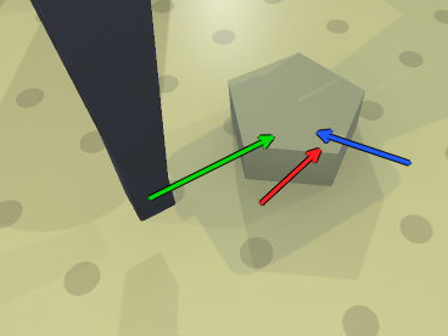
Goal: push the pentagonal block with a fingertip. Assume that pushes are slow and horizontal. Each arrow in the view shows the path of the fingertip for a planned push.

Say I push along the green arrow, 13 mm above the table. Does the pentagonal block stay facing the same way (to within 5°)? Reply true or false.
false
